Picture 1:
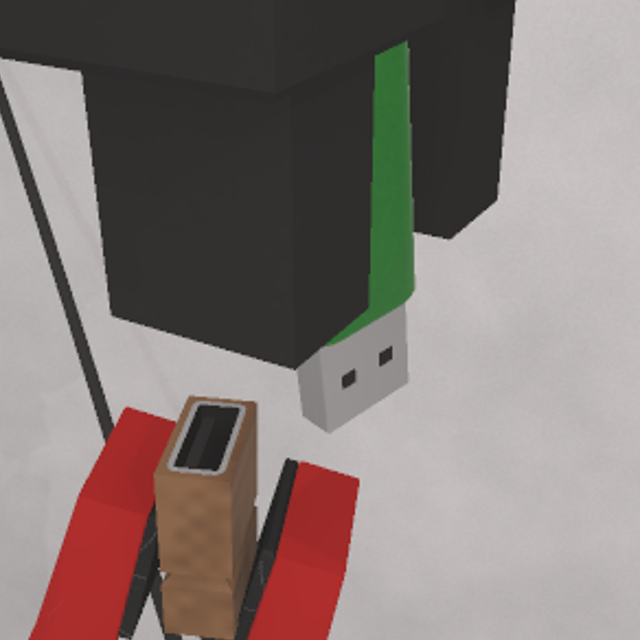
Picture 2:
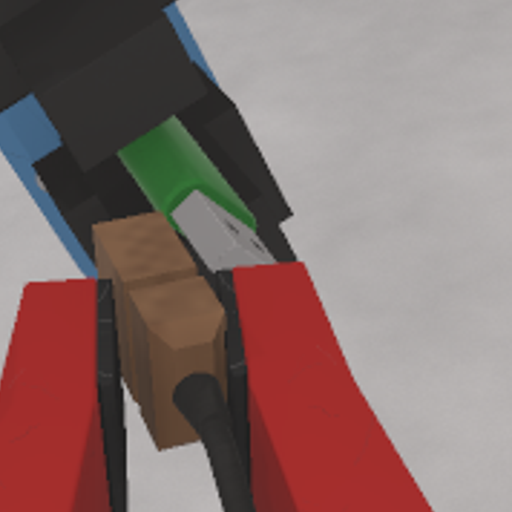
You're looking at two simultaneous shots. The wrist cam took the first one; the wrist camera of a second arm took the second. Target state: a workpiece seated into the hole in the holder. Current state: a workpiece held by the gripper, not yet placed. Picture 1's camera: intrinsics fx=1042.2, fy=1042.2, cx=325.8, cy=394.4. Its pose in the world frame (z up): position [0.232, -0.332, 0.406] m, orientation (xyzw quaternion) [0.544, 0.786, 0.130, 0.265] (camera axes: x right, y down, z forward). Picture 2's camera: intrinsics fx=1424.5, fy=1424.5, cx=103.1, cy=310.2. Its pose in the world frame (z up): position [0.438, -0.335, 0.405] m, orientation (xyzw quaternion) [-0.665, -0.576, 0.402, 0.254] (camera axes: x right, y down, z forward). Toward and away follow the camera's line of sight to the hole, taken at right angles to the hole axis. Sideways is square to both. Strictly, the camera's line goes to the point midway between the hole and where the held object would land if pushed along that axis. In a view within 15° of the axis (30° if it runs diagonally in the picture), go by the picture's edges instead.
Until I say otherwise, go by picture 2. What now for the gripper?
Tilt the workpiece's rear end 10° farther from the camera, pivoting on its leading end. Twist it 42° counterclockwise, as seen from its rear end. Move the workpiece 11.8 mm left and 11.2 mm closer to the camera. Then slide it straight in.
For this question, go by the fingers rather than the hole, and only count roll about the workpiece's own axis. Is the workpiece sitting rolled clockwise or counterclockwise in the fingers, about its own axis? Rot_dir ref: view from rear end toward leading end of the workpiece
clockwise
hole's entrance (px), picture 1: (208, 436)
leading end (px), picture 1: (356, 399)
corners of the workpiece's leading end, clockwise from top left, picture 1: (301, 416), (381, 366), (409, 383), (328, 436)
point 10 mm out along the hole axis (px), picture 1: (205, 355)
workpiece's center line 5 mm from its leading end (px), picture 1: (353, 363)
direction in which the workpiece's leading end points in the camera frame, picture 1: [0.08, 0.77, 0.63]
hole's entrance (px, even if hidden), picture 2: (132, 277)
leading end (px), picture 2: (252, 277)
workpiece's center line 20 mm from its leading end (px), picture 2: (186, 187)
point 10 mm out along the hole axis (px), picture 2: (109, 236)
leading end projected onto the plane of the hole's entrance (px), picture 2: (261, 289)
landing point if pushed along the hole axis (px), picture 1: (355, 422)
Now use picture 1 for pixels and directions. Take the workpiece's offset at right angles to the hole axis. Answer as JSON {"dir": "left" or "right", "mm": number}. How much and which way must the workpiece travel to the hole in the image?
{"dir": "left", "mm": 16.0}
